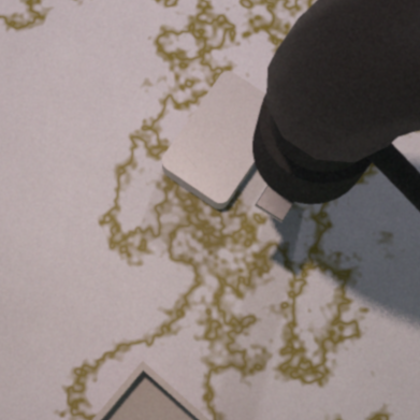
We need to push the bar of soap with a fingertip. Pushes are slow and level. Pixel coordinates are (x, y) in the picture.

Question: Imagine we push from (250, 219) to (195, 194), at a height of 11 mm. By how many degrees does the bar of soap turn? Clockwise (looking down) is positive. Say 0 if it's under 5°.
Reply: 29
